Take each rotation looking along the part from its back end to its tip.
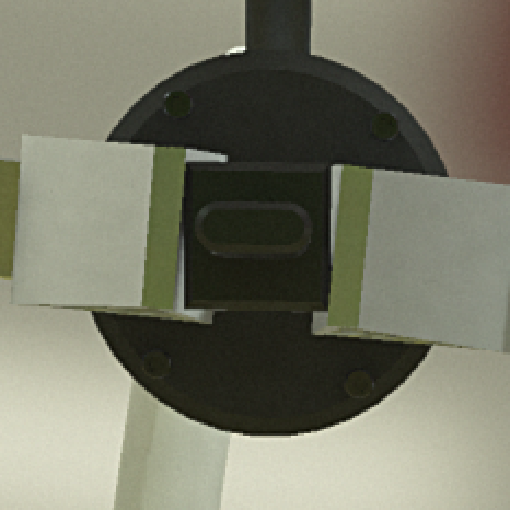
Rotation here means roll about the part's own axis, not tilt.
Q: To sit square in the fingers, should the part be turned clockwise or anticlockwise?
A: anticlockwise
